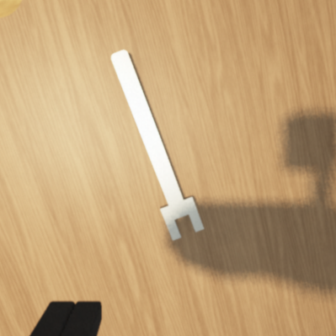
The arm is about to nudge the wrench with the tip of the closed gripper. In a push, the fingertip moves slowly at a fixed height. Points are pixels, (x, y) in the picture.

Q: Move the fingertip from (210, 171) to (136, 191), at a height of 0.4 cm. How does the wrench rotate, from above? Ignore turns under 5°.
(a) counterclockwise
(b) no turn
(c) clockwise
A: c
